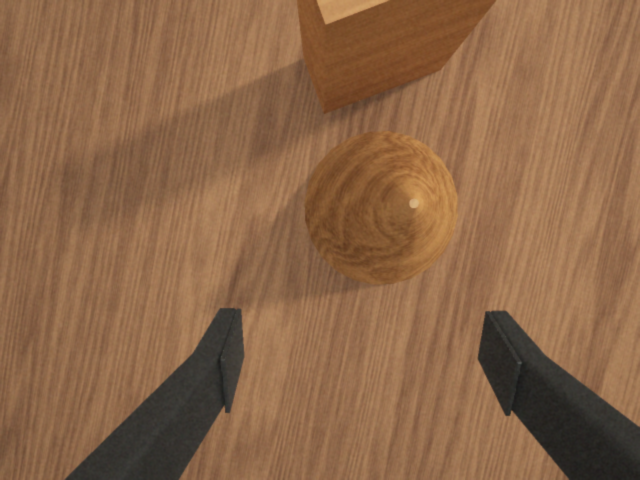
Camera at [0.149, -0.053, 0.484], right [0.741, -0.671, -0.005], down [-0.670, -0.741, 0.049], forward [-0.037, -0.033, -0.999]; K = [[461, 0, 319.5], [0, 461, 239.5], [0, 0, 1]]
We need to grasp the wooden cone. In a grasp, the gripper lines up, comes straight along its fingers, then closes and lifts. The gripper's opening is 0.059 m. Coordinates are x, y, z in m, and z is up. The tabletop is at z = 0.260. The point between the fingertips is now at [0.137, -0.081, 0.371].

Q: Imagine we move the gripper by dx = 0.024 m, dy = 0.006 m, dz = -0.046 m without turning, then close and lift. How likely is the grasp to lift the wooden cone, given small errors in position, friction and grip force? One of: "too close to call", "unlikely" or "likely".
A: unlikely
